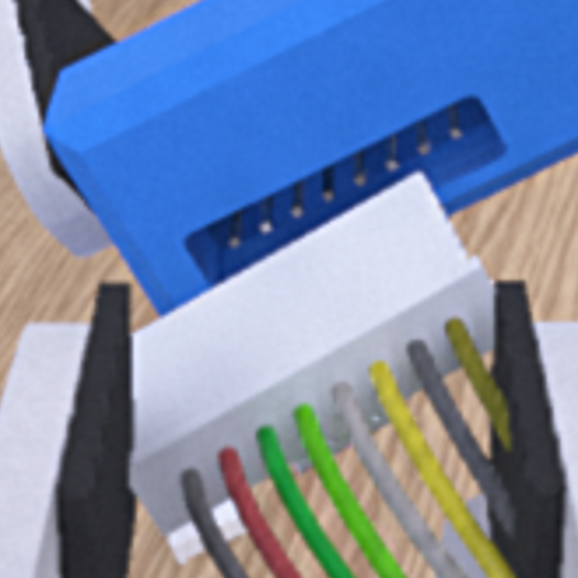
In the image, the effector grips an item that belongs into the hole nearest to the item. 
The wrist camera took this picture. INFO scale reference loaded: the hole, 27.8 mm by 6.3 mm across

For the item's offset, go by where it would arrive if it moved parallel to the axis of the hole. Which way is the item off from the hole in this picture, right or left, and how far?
Left, 4.6 mm
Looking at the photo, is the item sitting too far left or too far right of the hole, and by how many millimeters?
Too far left, 4.6 mm
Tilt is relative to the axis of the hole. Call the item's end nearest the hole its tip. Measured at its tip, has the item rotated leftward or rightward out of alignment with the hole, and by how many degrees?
Leftward, 7°
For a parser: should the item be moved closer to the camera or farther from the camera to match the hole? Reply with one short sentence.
It should be moved closer to the camera.
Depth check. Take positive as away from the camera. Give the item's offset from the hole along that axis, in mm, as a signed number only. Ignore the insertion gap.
+2.7
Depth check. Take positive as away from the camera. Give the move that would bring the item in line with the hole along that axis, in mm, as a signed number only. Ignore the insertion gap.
-2.7
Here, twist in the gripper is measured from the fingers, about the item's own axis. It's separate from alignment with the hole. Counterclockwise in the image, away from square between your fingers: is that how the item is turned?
Yes
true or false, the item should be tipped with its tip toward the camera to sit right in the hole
true
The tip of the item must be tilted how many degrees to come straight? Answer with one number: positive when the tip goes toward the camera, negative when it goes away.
+4°
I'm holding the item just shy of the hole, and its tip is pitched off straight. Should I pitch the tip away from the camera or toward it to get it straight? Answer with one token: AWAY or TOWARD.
TOWARD
